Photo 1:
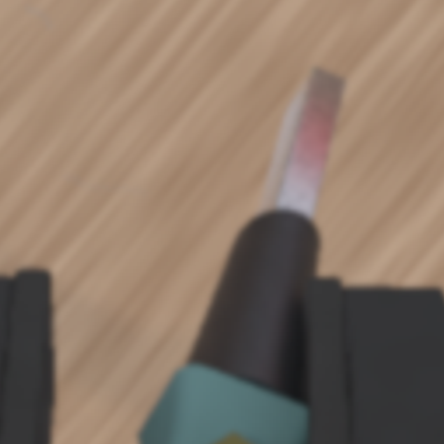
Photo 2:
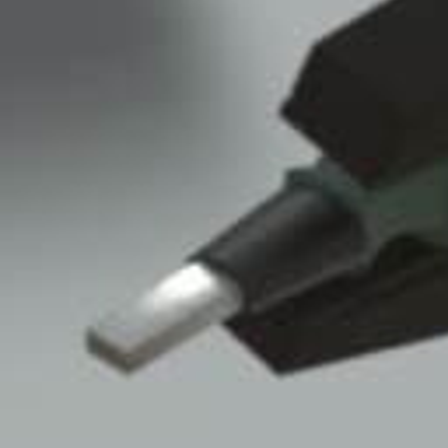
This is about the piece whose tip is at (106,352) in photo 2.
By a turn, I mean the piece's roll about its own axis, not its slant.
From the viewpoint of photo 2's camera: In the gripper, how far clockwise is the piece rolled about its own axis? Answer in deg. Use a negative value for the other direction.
-17
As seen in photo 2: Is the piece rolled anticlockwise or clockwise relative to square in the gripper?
Anticlockwise
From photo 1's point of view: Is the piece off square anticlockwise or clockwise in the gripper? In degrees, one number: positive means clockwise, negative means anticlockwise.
17
